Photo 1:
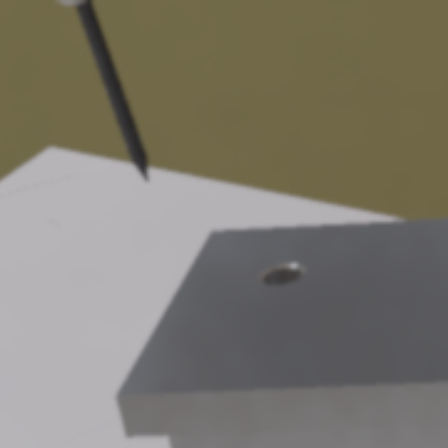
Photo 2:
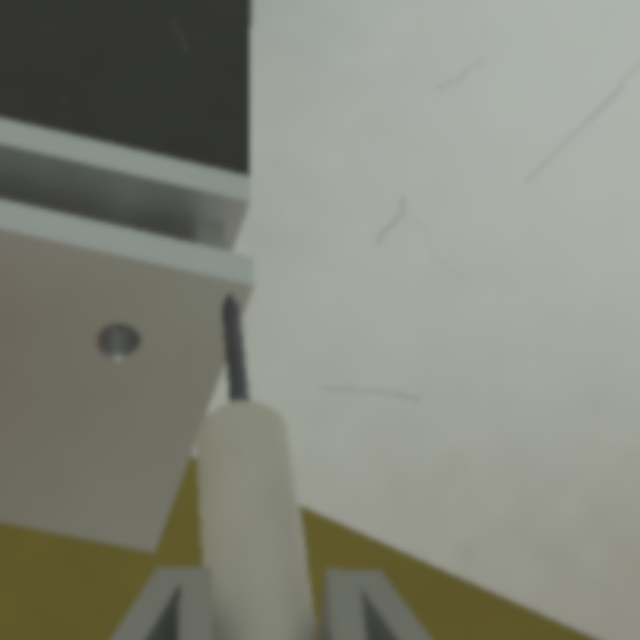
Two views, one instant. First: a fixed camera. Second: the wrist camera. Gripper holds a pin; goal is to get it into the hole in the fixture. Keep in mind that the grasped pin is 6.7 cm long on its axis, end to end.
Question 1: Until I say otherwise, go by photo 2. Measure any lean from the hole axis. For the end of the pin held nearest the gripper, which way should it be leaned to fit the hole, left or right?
left
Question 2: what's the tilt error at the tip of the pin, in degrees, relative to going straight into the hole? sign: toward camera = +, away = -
-6°
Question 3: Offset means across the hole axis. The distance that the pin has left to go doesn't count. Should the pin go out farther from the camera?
Yes
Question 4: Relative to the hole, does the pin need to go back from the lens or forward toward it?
Back from the lens, 13 mm.
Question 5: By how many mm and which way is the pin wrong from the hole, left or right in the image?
11 mm right
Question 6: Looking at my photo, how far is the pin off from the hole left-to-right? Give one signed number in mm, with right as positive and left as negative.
+11 mm
